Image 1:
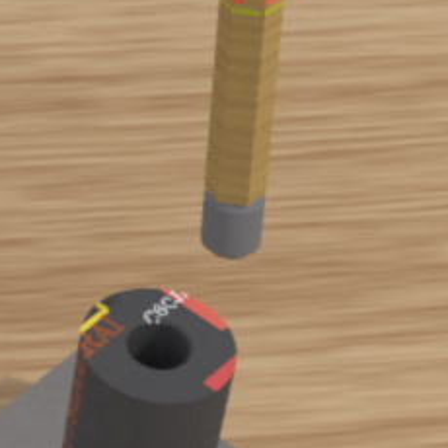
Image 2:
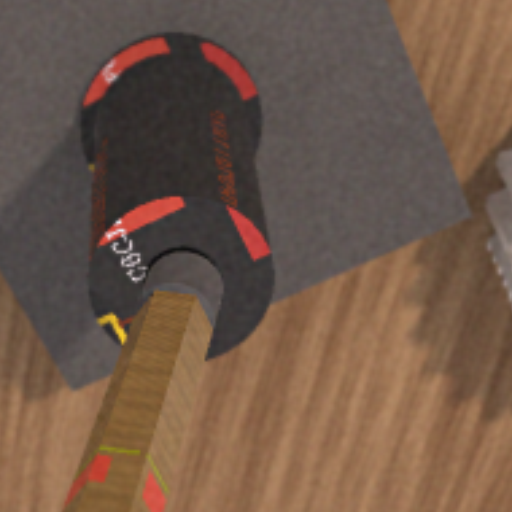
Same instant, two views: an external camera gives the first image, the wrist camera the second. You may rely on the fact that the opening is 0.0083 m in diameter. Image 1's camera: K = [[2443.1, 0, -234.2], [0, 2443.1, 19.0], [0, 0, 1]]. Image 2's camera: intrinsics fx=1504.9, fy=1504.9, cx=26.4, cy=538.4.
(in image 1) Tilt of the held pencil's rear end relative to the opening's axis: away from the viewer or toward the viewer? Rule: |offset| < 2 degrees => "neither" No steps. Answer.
away
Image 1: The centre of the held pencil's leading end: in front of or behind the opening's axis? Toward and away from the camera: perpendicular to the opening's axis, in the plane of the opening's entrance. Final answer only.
behind
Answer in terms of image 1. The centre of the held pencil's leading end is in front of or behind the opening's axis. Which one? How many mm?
behind, 4.5 mm
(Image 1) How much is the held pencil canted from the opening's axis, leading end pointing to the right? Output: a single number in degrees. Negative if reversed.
5
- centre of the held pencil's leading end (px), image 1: (230, 246)
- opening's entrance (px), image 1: (158, 344)
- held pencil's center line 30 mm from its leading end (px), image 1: (247, 42)
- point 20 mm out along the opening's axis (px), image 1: (179, 234)
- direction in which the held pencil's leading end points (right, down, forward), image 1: [0.02, 0.87, 0.50]
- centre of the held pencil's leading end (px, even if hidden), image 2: (185, 283)
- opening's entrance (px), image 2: (180, 283)
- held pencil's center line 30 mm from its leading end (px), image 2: (133, 445)
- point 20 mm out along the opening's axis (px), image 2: (186, 375)
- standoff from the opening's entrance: 15.5 mm
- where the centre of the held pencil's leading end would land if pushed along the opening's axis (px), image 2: (181, 216)
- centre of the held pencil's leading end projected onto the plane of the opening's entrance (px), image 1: (212, 330)
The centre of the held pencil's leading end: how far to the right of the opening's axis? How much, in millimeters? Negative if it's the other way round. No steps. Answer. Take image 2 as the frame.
0.5
